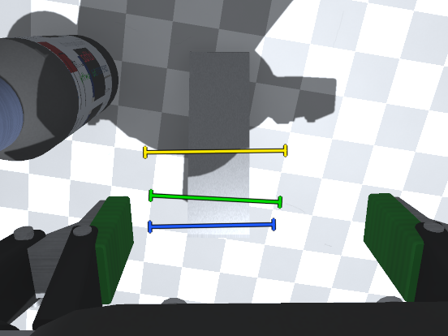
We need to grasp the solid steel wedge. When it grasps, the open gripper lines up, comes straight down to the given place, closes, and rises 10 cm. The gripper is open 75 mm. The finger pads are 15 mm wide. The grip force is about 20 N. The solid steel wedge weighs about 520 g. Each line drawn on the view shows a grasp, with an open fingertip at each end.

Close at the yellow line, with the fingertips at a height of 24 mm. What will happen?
It's held firmly, and lifts cleanly.
